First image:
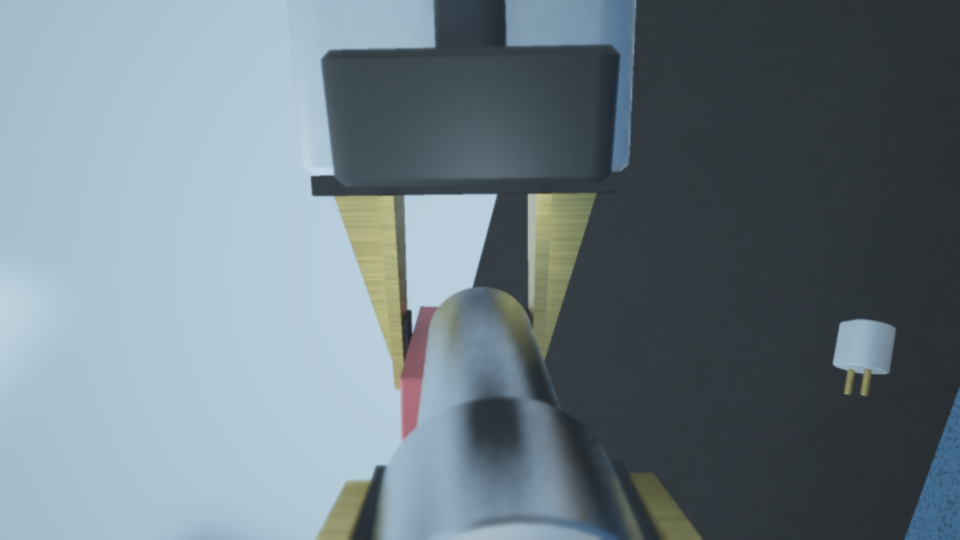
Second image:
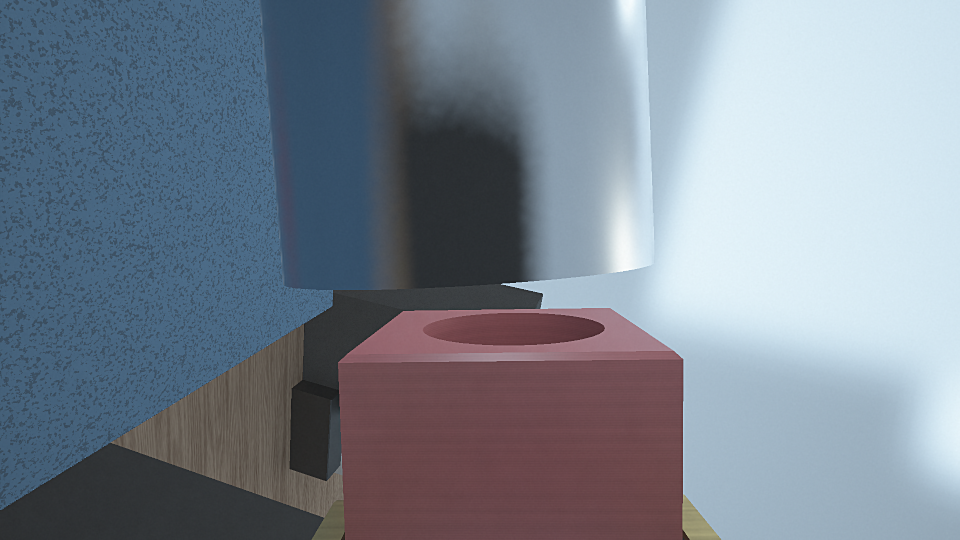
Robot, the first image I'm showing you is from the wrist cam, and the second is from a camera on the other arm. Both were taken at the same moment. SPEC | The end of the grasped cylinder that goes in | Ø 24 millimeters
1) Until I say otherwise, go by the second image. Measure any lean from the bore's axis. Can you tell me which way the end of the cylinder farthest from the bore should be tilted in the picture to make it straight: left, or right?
Right
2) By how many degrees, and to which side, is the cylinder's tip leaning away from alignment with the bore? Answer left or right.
2 degrees, right
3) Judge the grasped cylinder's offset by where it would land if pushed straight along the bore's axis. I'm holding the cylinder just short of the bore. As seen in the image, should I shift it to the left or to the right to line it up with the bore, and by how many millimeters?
To the right, 3.8 mm
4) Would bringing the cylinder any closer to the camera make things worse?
Yes
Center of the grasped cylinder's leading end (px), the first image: [480, 335]
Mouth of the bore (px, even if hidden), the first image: [463, 434]
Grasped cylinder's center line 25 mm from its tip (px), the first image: [486, 391]
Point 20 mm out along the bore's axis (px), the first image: [461, 485]
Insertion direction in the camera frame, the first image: [-0.01, -0.29, 0.96]
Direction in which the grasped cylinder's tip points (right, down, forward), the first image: [-0.05, -0.29, 0.95]
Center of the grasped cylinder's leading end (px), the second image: [470, 269]
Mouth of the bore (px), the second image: [512, 326]
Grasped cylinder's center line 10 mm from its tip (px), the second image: [461, 120]
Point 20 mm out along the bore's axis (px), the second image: [510, 176]
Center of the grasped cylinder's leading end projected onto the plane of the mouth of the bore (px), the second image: [473, 412]
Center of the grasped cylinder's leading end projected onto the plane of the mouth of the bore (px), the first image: [479, 318]
